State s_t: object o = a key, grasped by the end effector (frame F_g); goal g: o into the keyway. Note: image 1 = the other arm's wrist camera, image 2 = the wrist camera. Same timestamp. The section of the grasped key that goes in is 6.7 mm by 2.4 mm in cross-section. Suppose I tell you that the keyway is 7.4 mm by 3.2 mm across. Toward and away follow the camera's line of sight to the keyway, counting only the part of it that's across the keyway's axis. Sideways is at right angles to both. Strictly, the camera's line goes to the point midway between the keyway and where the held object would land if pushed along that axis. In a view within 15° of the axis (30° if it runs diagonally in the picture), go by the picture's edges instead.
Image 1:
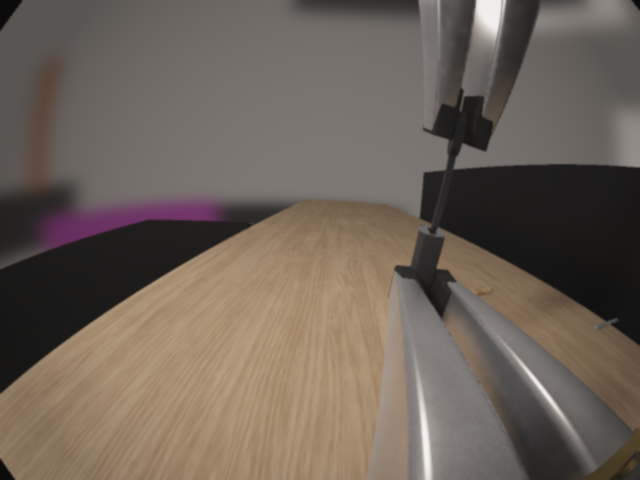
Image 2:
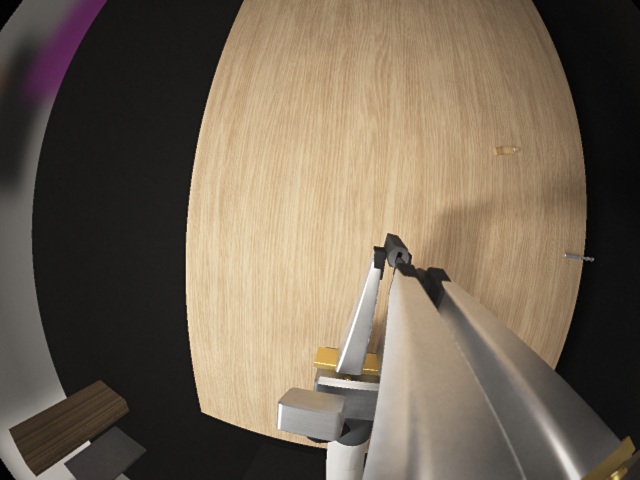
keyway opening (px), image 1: (431, 230)
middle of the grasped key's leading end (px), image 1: (432, 231)
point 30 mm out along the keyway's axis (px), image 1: (445, 160)
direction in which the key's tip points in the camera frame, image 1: [-0.14, 0.90, 0.42]
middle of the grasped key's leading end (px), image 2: (398, 260)
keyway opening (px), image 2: (398, 258)
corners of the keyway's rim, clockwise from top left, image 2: (398, 251), (402, 252), (399, 264), (394, 263)
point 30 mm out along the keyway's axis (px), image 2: (407, 275)
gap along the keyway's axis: 0.2 mm
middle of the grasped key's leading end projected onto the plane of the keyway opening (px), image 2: (397, 260)
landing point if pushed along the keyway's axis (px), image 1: (432, 232)
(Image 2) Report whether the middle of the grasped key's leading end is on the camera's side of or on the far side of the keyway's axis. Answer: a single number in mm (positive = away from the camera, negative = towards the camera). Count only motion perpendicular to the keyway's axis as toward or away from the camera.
+1.1
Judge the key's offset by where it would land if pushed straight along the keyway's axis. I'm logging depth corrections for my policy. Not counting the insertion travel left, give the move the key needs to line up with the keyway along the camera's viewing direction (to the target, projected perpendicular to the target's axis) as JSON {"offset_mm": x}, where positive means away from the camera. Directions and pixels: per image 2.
{"offset_mm": -1.1}
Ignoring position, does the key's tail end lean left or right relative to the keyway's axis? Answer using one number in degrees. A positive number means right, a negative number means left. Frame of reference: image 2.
+3
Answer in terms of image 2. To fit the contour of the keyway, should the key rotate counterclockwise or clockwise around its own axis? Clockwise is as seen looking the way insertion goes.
counterclockwise
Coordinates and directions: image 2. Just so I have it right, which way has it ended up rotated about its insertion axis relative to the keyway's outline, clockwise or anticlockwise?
Clockwise
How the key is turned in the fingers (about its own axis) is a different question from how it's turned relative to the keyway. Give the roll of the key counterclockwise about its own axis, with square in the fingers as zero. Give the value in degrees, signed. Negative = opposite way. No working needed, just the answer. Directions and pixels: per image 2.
-14
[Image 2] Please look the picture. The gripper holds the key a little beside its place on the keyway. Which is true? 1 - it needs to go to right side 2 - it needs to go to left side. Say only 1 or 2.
1
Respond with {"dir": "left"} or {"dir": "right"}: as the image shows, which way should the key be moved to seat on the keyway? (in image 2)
{"dir": "right"}
